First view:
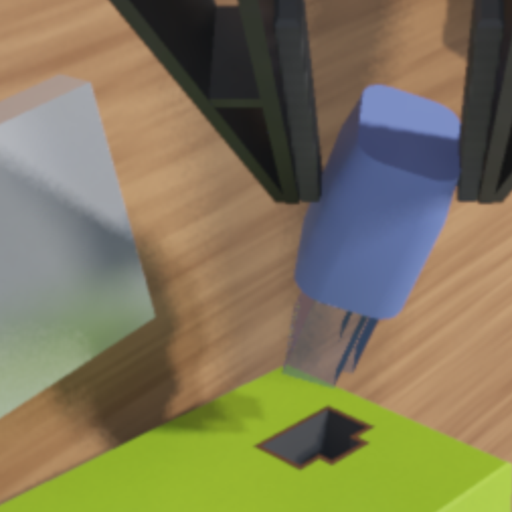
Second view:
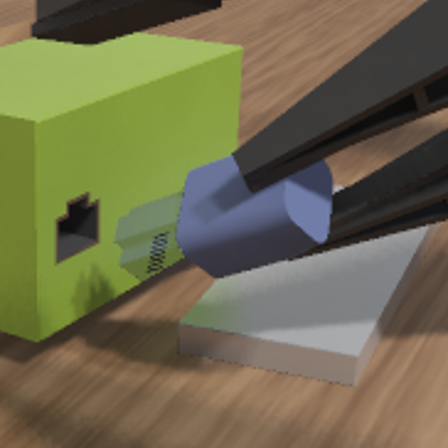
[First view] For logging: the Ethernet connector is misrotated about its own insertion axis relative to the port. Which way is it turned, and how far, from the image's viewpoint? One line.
counterclockwise 41.9 degrees
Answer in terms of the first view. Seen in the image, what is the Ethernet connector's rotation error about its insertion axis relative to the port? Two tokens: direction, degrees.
anticlockwise 41.9
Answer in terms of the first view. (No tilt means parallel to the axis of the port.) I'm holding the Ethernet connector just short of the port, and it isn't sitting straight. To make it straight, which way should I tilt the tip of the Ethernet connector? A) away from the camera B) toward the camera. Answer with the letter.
B
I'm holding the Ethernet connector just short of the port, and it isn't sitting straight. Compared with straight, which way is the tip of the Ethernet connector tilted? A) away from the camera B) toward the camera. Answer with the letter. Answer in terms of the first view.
A
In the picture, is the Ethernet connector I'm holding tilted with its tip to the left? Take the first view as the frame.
Yes
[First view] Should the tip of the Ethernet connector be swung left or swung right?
It should be swung right.
